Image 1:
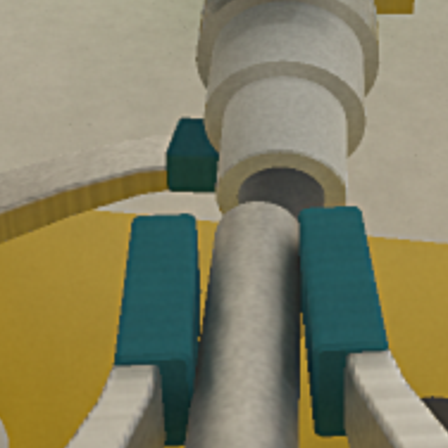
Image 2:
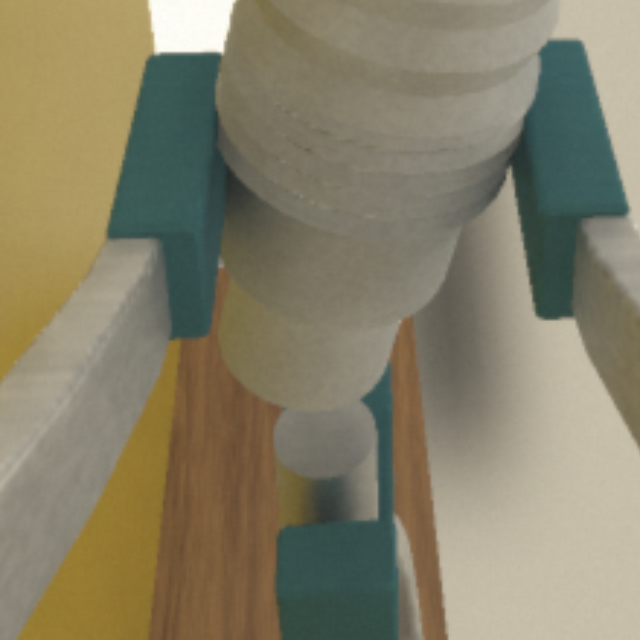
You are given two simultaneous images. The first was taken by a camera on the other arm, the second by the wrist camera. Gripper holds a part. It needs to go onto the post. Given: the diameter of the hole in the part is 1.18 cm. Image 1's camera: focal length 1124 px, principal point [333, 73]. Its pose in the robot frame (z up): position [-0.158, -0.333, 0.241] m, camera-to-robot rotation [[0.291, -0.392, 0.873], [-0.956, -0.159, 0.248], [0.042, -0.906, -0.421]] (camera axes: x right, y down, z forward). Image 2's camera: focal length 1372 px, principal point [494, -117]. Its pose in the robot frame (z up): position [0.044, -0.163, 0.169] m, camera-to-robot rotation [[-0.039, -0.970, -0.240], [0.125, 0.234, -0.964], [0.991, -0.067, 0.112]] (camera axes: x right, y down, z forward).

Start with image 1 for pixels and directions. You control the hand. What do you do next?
Tilt the part's rear end 13 degrees away from the viewer, pivoting on its leading end. Shift the part 2.6 mm to the left and 1.5 mm toward the viewer. Then guide it straight on.
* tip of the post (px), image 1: [258, 238]
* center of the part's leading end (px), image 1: [281, 198]
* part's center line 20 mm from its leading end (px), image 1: [285, 100]
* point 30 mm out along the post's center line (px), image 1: [268, 121]
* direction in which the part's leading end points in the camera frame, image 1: [0.00, 0.64, -0.77]
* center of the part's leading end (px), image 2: [304, 340]
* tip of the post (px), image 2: [324, 433]
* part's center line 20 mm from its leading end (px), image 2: [343, 199]
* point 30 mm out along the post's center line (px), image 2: [313, 229]
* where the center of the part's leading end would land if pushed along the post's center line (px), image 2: [309, 414]
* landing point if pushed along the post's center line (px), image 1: [278, 249]

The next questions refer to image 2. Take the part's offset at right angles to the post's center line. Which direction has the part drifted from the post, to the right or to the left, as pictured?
It has drifted to the left.

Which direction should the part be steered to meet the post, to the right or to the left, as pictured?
It should be steered to the right.

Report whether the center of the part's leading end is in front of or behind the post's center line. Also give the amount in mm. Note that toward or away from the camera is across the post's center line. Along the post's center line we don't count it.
behind, 2.5 mm

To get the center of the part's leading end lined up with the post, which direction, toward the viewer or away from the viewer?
toward
